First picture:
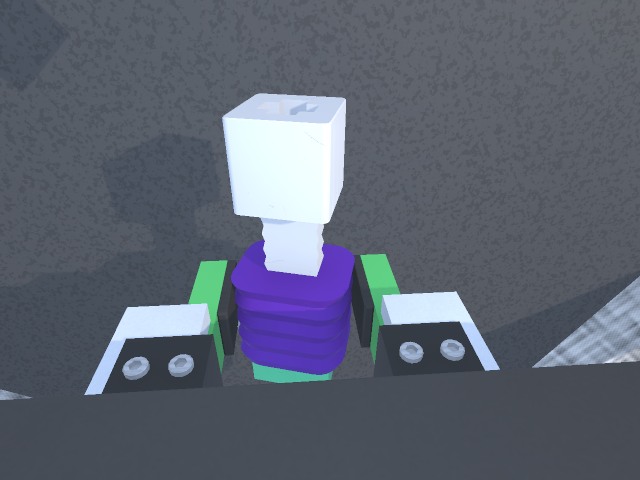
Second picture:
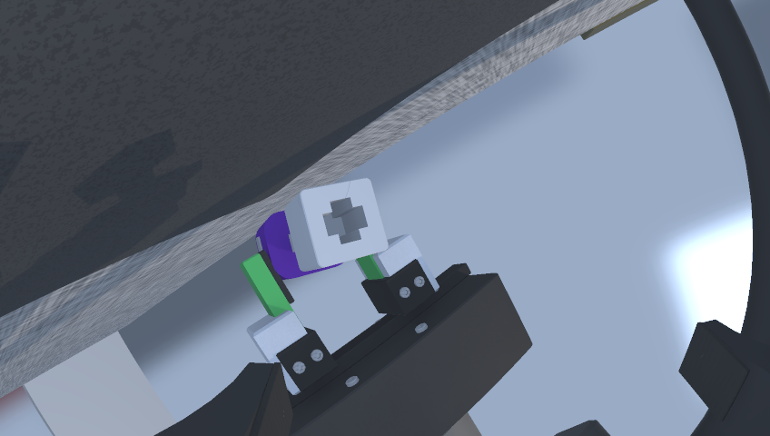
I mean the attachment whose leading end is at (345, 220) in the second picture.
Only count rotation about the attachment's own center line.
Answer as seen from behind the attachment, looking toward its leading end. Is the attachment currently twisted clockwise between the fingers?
No

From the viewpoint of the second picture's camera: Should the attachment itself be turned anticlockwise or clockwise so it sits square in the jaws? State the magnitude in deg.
Anticlockwise, 16 degrees

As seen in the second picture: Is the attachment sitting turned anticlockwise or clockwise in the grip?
Clockwise

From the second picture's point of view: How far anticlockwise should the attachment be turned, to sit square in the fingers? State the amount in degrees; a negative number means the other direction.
16
